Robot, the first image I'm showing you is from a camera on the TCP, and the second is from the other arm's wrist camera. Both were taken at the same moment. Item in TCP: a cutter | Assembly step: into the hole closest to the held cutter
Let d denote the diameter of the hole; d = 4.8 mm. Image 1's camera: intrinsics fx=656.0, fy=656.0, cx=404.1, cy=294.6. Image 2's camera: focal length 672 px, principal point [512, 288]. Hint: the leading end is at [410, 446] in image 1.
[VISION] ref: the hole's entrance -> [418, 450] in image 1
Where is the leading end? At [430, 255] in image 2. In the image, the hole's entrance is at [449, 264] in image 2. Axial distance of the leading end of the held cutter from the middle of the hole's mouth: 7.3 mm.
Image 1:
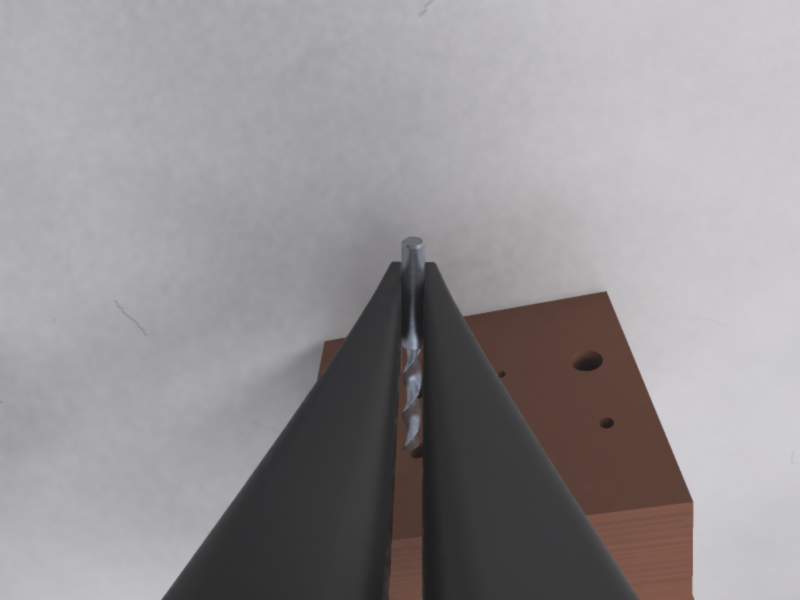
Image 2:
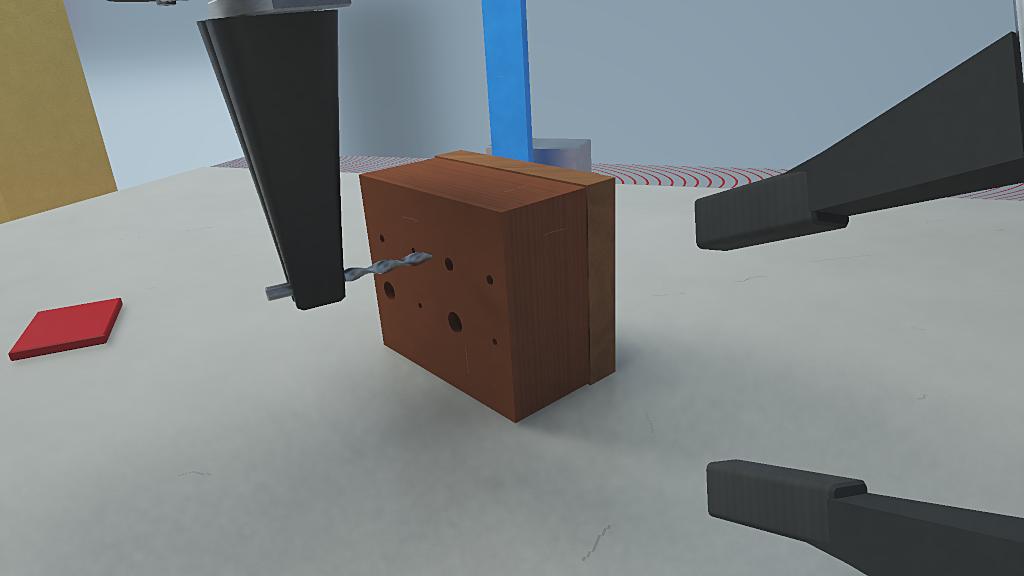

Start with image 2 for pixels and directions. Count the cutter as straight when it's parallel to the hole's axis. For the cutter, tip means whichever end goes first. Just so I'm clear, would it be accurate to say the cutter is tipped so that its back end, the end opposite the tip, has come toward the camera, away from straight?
No
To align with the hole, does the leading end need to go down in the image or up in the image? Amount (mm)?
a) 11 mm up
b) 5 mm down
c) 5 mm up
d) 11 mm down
b
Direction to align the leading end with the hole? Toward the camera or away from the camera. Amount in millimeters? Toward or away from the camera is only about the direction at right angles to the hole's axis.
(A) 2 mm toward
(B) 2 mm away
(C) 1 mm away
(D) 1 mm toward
B
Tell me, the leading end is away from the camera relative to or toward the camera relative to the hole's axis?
Toward
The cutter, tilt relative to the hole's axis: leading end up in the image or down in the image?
Down
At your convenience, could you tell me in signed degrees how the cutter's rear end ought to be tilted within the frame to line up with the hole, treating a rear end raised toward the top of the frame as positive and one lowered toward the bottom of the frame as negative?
-4°
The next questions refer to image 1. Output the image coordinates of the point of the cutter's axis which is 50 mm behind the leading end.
[413, 258]
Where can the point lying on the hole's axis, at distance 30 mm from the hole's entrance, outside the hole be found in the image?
[387, 357]
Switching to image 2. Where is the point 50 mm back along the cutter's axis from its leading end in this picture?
[278, 291]
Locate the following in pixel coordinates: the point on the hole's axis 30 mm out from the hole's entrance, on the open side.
[373, 289]
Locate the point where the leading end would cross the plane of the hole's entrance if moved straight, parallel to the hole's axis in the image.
[447, 250]
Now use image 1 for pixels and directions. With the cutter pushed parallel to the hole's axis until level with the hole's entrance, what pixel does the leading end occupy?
[417, 467]
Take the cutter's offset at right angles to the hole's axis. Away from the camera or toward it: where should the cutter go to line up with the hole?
Away from it
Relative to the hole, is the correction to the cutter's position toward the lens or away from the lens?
Away from the lens
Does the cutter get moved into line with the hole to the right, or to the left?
right
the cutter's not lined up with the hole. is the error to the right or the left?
to the left
